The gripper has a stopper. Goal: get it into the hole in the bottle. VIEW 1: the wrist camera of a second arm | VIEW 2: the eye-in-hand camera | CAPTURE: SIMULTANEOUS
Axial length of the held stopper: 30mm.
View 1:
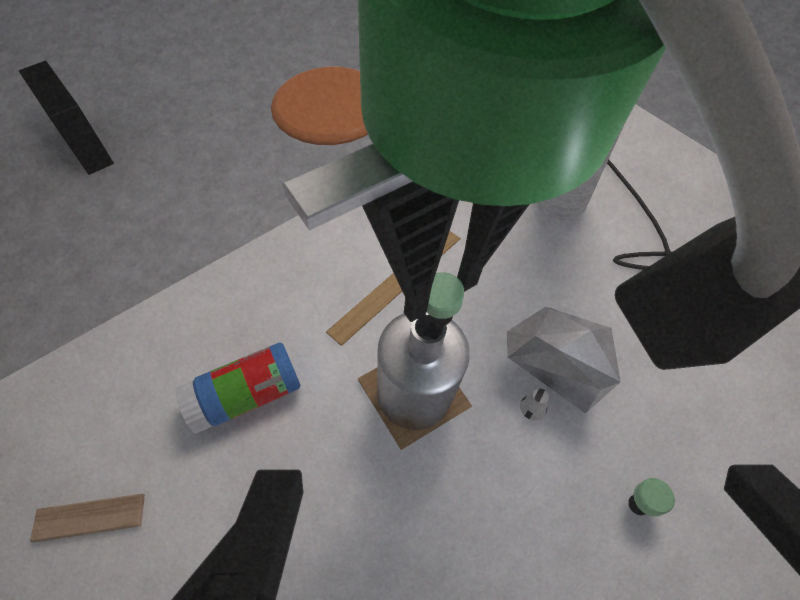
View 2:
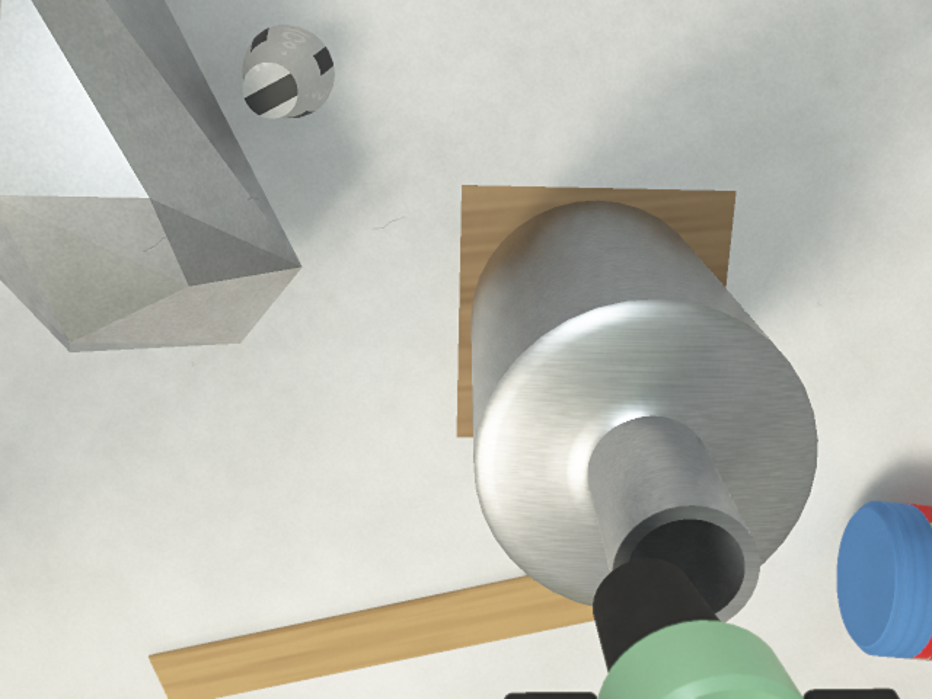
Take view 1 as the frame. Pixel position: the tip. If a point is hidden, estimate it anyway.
(440, 315)

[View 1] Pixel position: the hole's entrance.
(429, 327)

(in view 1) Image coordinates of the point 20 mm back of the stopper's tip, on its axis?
(441, 299)

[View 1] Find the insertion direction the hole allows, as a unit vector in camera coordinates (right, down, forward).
[-0.04, 0.48, 0.88]

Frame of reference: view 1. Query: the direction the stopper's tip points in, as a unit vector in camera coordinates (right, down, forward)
[0.04, 0.43, 0.90]

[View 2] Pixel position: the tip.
(643, 603)

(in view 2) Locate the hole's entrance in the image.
(685, 571)

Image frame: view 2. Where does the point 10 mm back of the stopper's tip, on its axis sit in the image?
(665, 650)

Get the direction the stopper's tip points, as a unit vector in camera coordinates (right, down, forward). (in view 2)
[-0.11, -0.33, 0.94]

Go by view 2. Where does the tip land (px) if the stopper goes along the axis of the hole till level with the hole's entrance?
(634, 572)

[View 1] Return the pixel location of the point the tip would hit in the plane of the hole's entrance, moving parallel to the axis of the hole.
(439, 321)

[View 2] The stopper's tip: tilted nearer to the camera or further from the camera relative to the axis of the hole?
Nearer

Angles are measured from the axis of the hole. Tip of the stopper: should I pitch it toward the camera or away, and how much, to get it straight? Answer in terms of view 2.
Away, 2°

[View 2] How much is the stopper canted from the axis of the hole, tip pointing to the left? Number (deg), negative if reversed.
6

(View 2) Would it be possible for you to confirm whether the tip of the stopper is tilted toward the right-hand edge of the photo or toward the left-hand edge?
It is tilted toward the left-hand edge.

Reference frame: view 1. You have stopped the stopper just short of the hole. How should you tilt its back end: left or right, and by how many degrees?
Right, 4°

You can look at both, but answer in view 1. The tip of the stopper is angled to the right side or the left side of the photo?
It is angled to the right side.
